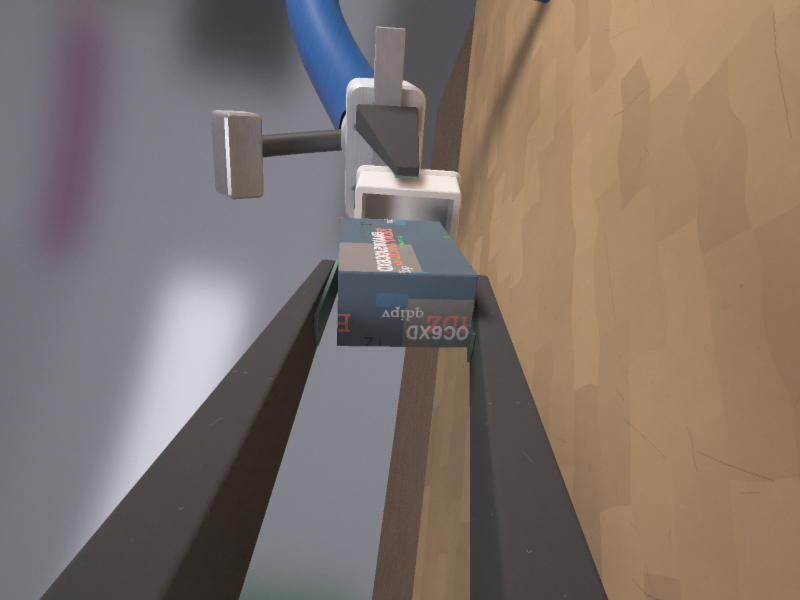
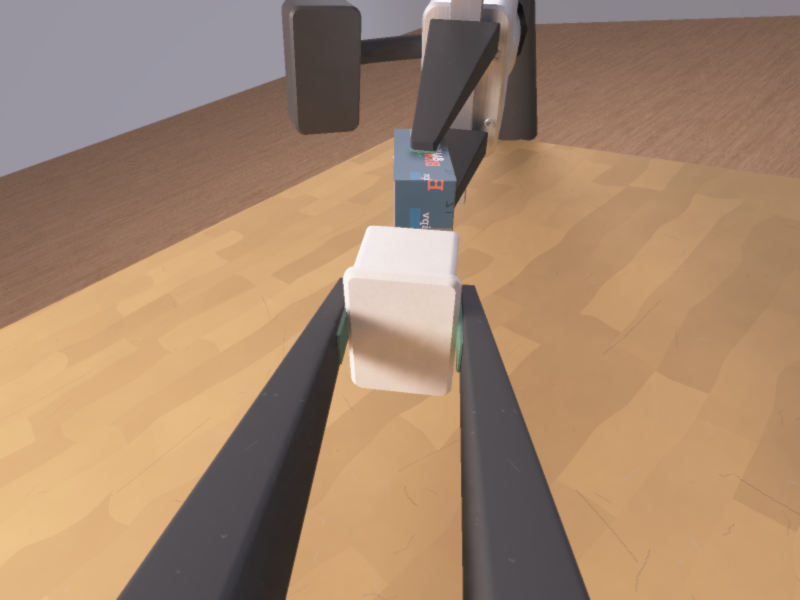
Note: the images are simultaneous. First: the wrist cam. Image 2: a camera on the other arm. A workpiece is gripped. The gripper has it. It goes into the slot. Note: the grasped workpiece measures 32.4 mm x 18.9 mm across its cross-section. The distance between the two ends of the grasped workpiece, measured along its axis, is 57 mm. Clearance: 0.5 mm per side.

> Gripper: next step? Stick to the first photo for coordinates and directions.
Swing the workpiece's back end 6° to the left and 8° further from the camera, pivoting on its tip. Move the workpiece 5.5 mm to the right and 1.1 mm nearer to the camera. Then slide it straight in.

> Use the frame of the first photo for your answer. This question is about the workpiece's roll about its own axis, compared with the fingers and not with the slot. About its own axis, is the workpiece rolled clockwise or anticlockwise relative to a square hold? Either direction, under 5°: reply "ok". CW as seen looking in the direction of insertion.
ok
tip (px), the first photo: [389, 246]
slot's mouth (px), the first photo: [406, 222]
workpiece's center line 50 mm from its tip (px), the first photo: [404, 301]
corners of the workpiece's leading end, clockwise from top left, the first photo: [341, 217], [438, 221], [434, 274], [340, 272]
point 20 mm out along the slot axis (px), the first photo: [405, 243]
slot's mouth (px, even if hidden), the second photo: [411, 284]
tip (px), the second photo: [423, 229]
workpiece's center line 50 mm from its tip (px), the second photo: [417, 174]
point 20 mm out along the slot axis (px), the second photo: [418, 247]
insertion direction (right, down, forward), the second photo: [-0.13, 0.63, -0.76]
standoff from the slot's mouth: 21.7 mm
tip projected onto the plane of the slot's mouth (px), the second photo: [415, 269]
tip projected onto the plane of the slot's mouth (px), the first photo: [391, 223]

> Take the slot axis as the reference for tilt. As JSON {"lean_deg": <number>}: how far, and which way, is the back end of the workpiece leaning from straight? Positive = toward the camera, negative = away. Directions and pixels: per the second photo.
{"lean_deg": -7}

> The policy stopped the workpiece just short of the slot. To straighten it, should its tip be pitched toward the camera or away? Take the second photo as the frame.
Its tip should be pitched away from the camera.
